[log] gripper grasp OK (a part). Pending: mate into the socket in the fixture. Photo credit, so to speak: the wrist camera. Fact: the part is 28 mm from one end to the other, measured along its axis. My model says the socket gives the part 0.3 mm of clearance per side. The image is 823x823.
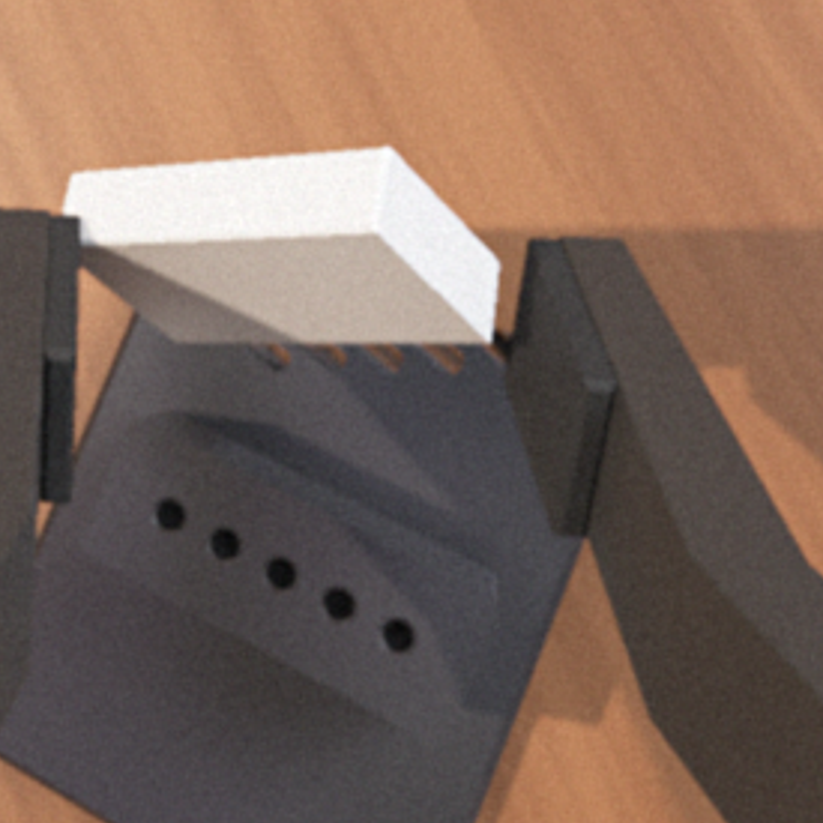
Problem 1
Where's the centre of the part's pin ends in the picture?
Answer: [391, 361]
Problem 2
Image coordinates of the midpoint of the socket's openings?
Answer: [280, 574]
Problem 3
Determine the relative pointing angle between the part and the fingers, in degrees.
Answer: 71°
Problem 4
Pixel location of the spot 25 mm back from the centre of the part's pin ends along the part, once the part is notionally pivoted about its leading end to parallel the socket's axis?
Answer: [370, 371]
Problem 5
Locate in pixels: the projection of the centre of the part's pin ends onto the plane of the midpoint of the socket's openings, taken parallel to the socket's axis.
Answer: [397, 358]
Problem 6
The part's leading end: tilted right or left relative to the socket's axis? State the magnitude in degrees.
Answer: Right, 22°
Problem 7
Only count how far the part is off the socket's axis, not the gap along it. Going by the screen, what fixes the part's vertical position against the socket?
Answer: Bring it lower
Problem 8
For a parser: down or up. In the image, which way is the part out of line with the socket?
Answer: up
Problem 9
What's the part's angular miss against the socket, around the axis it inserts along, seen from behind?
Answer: 20 degrees counterclockwise
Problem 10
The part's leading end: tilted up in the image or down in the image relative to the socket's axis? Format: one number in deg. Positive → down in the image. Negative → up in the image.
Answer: 25
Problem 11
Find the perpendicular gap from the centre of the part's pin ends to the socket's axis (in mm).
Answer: 20.4 mm
